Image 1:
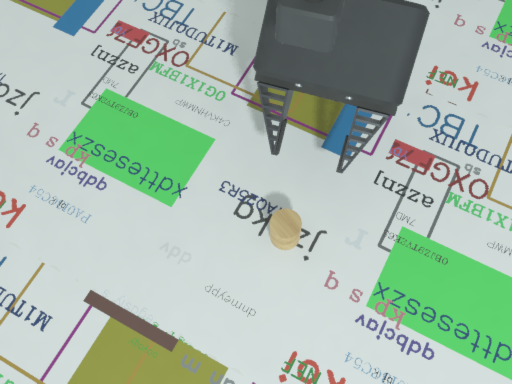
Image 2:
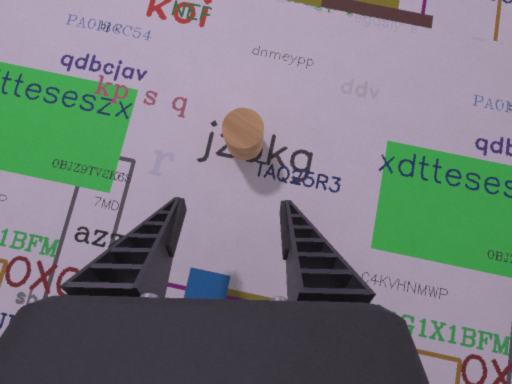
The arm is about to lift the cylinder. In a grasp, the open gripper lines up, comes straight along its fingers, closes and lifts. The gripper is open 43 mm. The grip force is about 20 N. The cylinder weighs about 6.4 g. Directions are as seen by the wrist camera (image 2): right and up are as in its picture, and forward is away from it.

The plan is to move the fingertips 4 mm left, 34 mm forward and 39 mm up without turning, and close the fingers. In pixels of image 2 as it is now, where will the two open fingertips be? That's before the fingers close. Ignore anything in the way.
(194, 134) and (267, 136)

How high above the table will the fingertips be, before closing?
14 mm

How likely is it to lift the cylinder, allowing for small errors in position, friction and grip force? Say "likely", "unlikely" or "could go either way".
likely

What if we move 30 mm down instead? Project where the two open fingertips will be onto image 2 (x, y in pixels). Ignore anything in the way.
(185, 269) and (280, 271)

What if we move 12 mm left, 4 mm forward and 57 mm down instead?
(162, 324) and (253, 326)
